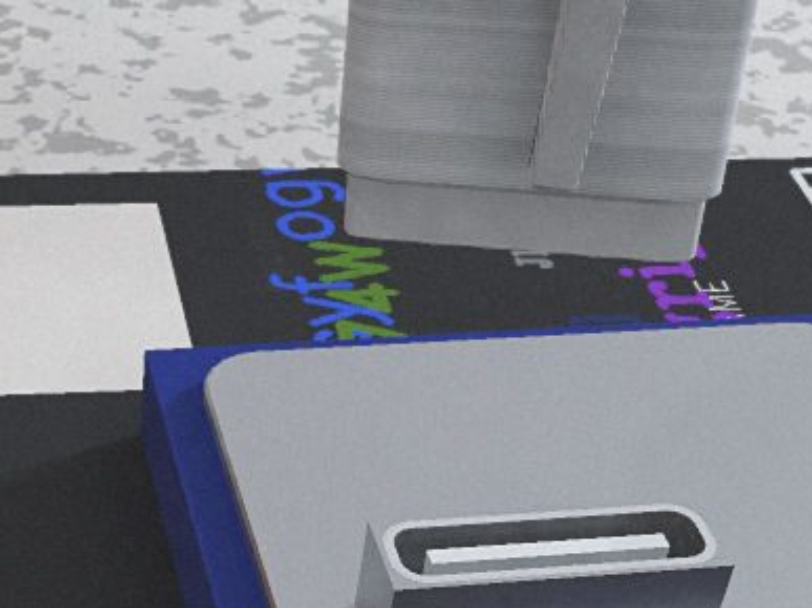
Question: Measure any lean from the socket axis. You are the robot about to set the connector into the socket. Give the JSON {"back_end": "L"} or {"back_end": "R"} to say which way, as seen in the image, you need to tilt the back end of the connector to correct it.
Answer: {"back_end": "R"}

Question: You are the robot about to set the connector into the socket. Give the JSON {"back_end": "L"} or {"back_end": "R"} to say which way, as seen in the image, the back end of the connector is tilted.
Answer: {"back_end": "L"}

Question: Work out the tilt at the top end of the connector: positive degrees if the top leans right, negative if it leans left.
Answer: -4°

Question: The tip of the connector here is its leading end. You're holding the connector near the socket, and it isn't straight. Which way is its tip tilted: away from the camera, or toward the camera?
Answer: toward

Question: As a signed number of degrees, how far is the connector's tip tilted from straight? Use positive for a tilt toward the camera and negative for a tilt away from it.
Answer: +9°

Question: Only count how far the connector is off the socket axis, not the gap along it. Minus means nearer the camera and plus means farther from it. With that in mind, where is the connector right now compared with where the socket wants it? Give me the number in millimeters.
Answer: +2.3 mm

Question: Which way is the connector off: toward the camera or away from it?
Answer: Away from the camera, 2.3 mm.

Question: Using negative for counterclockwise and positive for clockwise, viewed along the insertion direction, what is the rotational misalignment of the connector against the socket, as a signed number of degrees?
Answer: +19°

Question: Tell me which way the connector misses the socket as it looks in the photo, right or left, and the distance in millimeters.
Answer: Left, 10.4 millimeters

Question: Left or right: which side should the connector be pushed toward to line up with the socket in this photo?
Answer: right

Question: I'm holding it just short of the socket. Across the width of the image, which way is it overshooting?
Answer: To the left.
